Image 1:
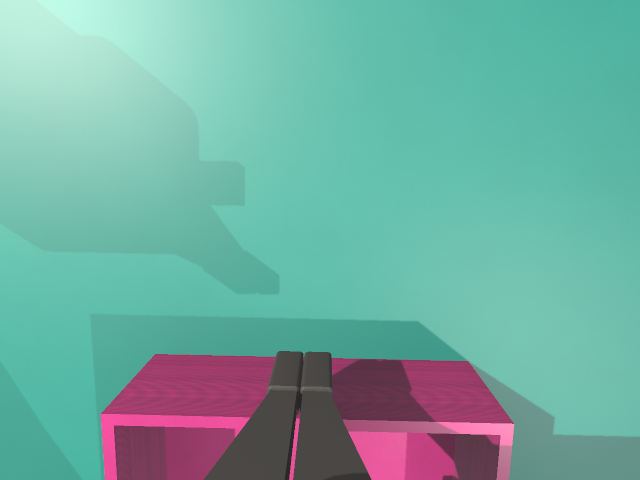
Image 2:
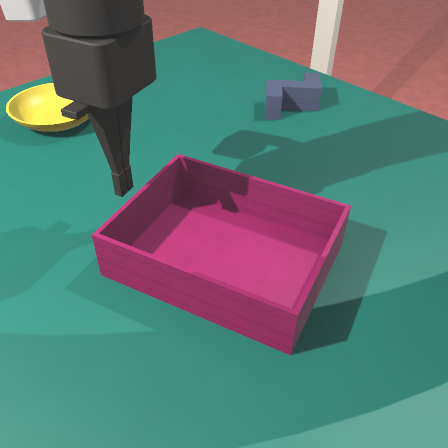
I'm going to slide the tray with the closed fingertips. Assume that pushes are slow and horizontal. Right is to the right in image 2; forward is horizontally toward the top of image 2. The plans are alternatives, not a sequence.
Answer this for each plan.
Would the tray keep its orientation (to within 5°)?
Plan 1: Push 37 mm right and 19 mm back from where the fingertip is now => Yes.
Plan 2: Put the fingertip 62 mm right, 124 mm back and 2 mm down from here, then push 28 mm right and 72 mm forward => Yes.
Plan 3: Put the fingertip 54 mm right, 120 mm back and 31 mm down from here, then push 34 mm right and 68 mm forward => Yes.
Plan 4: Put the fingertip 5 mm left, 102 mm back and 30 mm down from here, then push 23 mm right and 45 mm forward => No.
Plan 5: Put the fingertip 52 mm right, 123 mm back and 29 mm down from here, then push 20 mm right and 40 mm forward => Yes.
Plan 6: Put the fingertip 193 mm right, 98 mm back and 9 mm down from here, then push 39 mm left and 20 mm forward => Yes.
